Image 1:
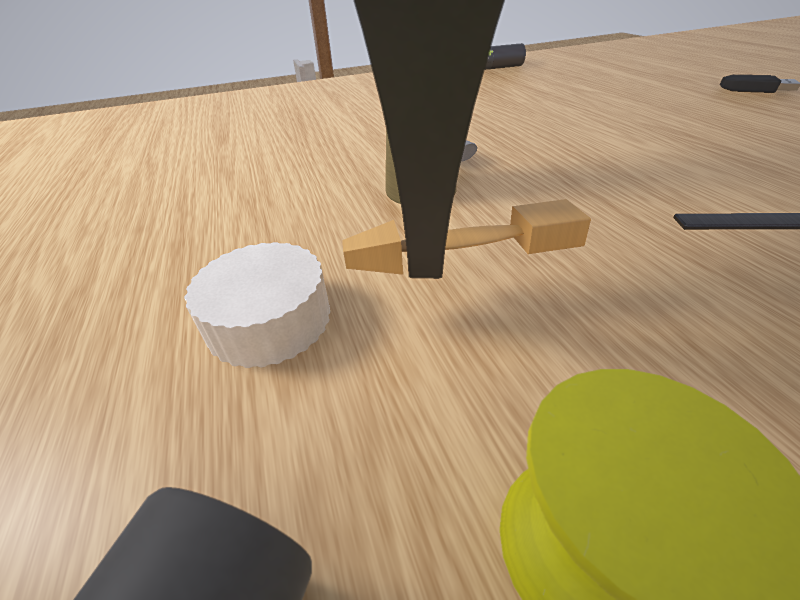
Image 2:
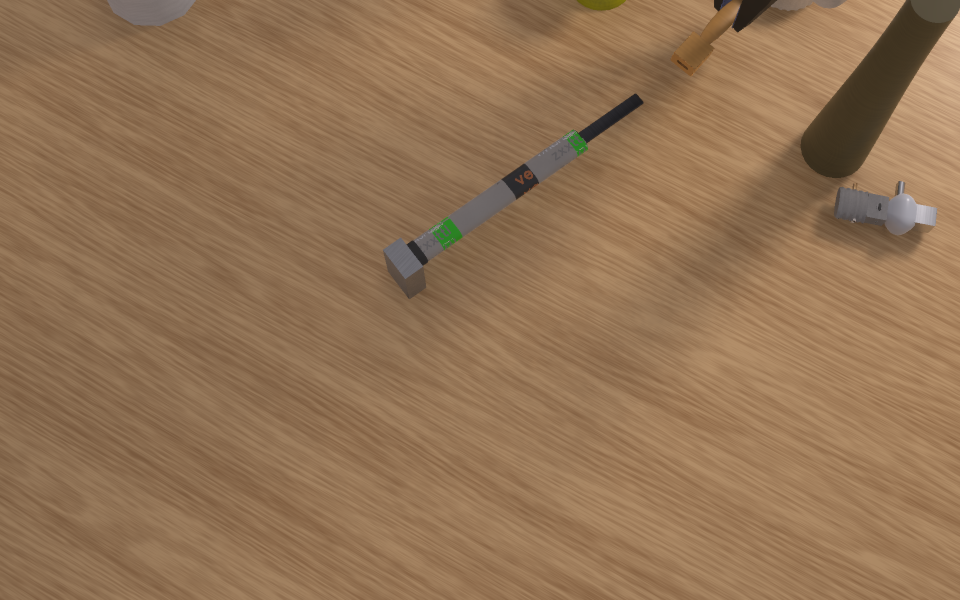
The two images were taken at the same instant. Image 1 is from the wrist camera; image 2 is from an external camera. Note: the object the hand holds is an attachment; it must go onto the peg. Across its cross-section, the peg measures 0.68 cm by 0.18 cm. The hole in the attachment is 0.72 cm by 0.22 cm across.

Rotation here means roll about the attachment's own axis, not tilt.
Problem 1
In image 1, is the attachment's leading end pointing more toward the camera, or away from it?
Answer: away
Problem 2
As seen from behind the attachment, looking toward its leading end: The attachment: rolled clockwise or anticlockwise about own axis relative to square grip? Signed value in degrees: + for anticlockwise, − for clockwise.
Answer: 4.7
